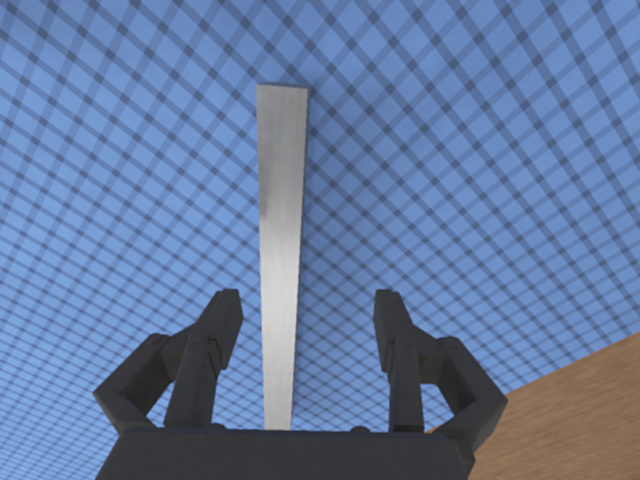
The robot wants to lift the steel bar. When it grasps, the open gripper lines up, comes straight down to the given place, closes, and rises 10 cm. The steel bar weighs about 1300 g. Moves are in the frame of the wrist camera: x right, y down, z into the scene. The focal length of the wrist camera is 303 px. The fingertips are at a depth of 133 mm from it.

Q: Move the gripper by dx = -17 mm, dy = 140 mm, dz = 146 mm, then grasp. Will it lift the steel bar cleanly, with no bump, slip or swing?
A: No
